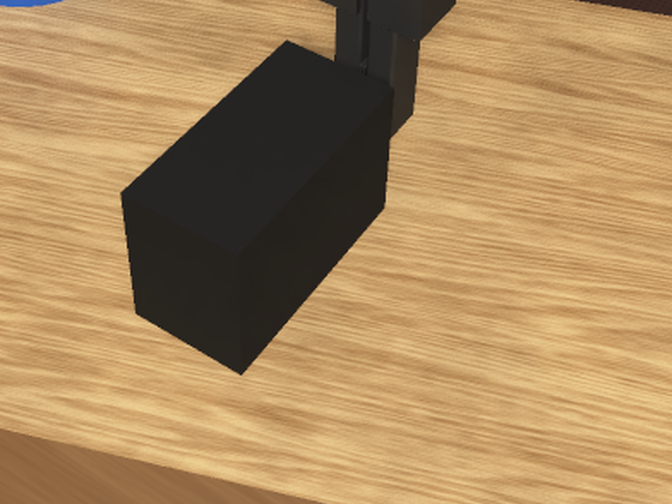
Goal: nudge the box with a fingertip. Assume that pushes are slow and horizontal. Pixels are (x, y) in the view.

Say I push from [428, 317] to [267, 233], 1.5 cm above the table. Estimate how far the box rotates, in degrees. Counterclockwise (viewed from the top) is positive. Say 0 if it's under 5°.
0

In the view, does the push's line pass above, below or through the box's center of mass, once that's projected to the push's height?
Through it

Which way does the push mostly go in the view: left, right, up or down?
left
